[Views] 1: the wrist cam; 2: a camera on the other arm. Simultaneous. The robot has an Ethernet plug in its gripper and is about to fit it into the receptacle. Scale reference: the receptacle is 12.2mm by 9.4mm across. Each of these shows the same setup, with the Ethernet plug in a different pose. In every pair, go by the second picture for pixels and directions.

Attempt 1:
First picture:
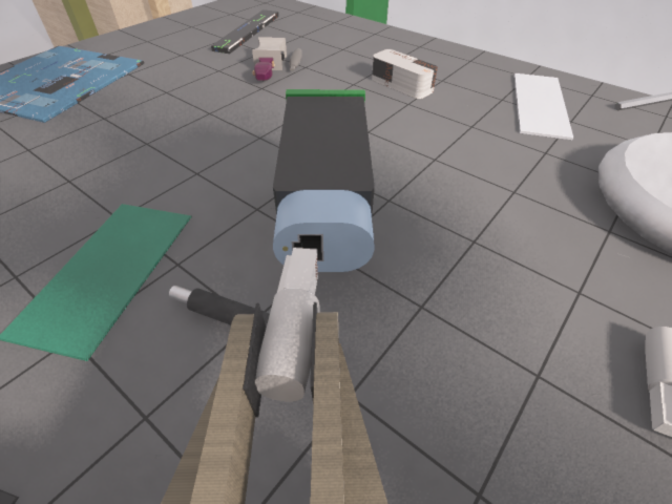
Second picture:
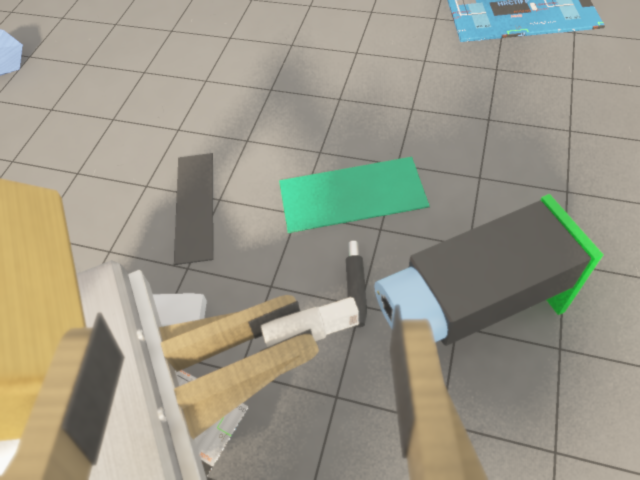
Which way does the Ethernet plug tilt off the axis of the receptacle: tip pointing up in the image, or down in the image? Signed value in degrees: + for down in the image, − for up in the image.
6
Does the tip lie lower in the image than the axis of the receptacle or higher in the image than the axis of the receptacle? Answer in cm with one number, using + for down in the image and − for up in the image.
-0.44
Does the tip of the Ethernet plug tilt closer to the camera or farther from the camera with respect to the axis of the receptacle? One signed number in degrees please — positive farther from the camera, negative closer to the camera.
-2
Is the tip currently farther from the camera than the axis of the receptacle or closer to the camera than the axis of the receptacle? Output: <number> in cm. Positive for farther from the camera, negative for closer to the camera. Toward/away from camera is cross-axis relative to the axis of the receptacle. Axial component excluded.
-0.87
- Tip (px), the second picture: [356, 311]

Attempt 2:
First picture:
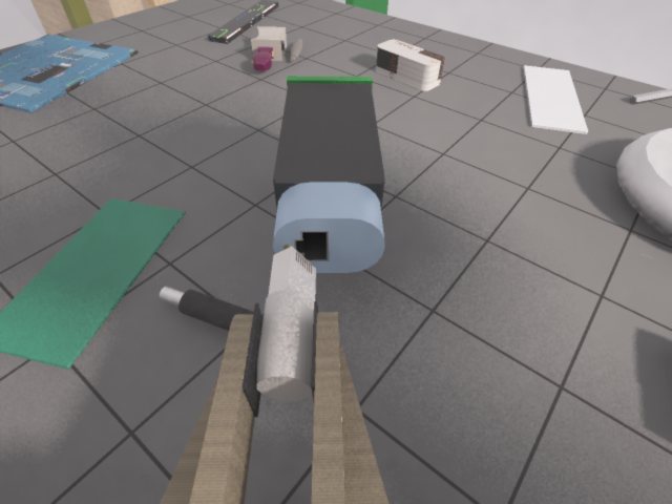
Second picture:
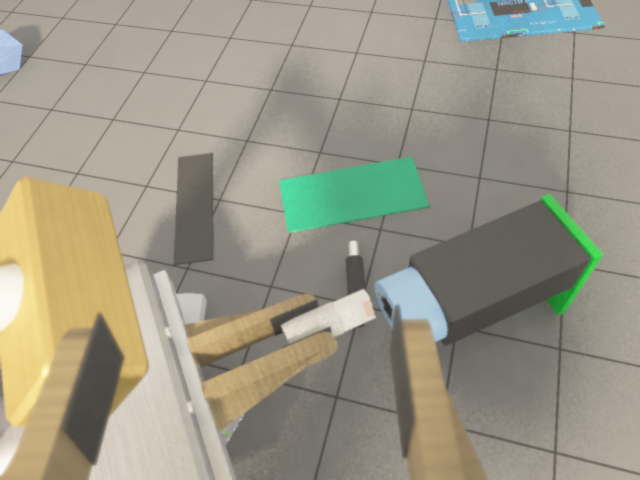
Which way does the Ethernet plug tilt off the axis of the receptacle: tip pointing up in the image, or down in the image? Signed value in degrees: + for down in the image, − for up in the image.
0
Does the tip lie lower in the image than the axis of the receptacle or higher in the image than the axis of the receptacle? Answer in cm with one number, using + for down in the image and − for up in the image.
-0.52
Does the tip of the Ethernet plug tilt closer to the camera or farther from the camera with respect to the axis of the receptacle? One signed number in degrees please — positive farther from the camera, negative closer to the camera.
0
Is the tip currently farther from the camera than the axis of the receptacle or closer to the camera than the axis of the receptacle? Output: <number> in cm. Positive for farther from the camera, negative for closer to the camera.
0.22
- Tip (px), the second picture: [369, 303]

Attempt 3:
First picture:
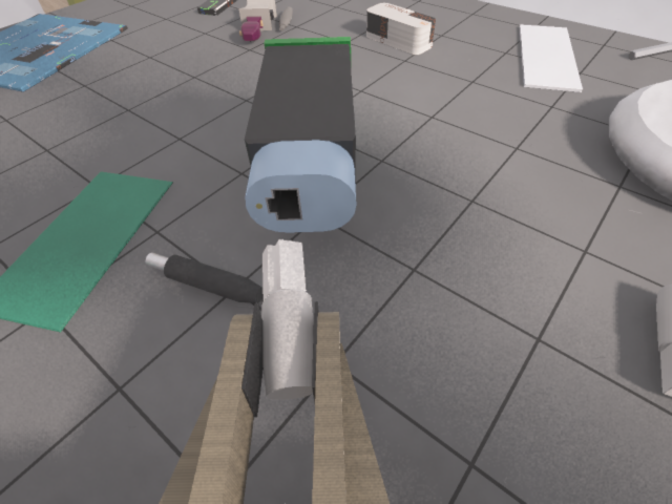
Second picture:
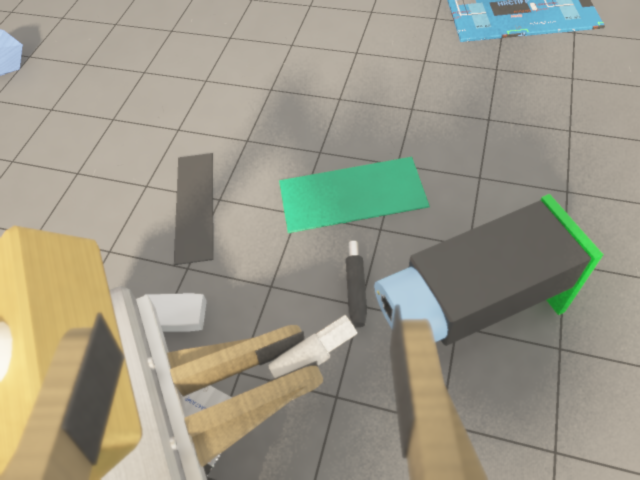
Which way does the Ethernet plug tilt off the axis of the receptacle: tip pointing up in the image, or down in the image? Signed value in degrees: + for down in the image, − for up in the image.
-9
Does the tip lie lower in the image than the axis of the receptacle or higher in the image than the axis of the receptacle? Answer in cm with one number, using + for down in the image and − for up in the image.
0.07
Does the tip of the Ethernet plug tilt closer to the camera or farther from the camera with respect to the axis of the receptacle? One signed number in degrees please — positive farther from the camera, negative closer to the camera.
-7
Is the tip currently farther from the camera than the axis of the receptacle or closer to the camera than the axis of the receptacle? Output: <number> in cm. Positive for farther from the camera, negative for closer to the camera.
0.18
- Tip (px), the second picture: [352, 325]

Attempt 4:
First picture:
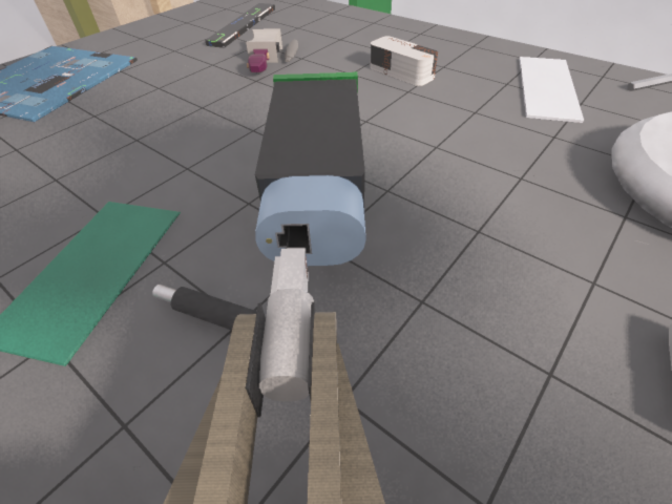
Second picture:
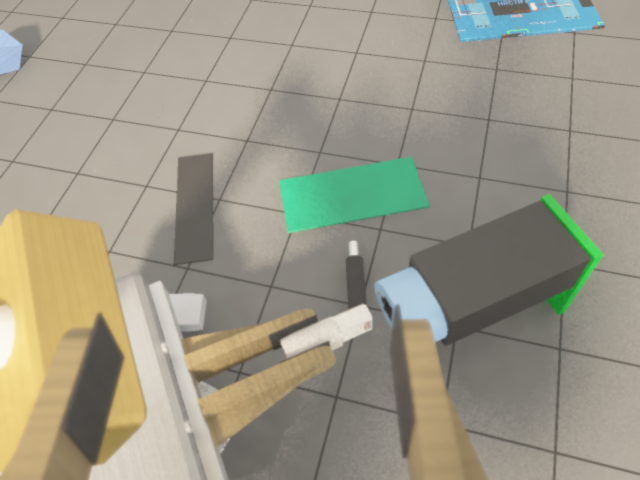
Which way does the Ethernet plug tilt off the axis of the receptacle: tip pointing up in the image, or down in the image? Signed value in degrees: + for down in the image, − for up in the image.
0
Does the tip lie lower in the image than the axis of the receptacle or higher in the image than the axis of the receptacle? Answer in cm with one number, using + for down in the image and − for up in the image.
0.00
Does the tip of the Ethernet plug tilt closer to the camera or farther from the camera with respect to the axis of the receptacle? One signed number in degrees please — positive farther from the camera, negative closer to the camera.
0
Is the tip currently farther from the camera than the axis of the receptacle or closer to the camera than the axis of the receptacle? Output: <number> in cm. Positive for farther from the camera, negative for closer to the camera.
0.00
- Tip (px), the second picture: [369, 316]

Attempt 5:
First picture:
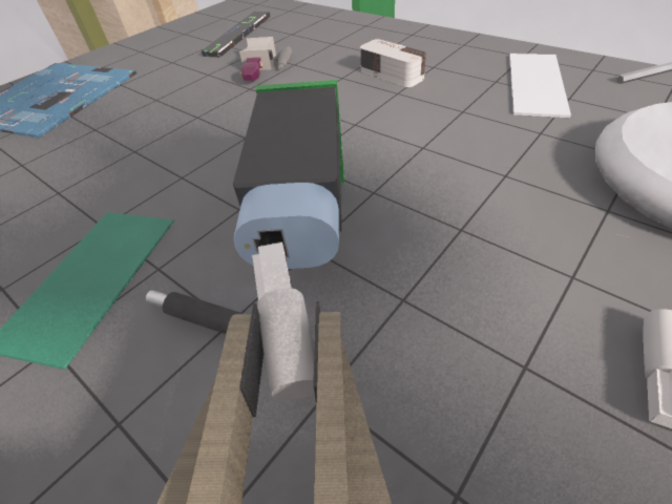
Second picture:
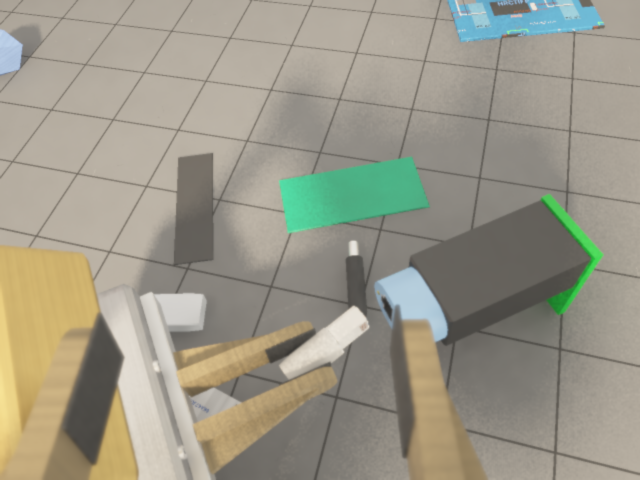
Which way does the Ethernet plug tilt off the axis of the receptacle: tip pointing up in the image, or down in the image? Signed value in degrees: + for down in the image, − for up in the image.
-14
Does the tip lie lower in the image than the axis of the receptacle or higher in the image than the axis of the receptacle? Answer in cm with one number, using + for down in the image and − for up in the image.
-0.09
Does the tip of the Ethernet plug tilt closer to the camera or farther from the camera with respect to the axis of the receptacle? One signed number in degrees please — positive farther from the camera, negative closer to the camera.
-4
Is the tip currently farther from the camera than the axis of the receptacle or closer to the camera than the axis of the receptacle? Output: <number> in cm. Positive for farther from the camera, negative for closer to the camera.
-0.90
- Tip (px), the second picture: [363, 317]

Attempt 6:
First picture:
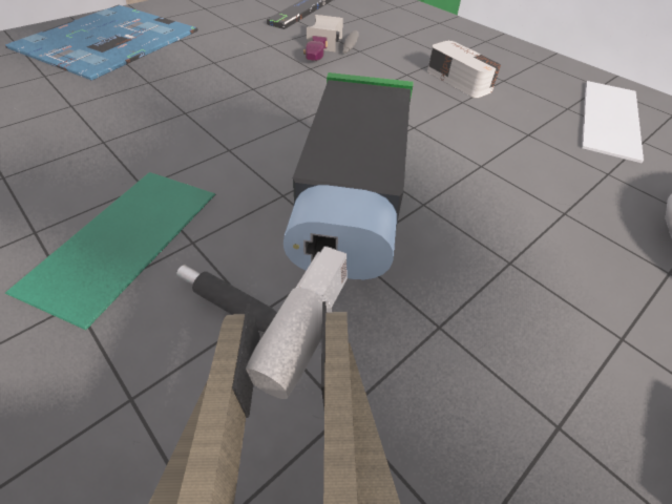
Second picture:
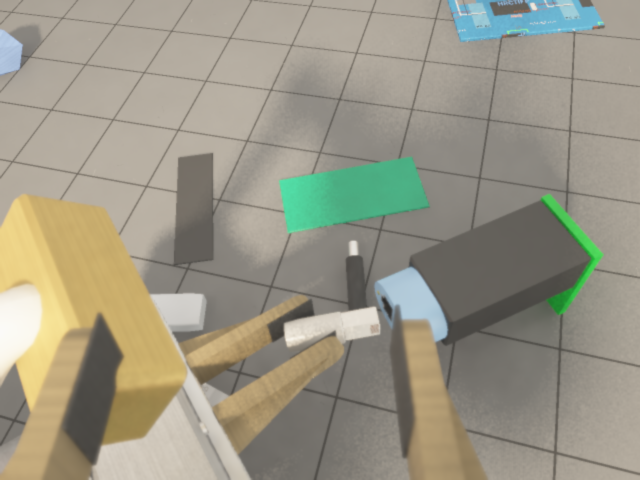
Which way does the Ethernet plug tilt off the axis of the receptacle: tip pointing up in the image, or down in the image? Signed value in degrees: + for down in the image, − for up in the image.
13
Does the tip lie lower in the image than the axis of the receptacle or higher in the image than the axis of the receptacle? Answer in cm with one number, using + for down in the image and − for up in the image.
0.31
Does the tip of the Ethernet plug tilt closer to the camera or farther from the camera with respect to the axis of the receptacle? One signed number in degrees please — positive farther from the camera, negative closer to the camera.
-9
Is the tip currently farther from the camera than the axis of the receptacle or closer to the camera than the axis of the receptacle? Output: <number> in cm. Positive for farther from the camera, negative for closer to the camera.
-0.52
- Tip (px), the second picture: [378, 320]
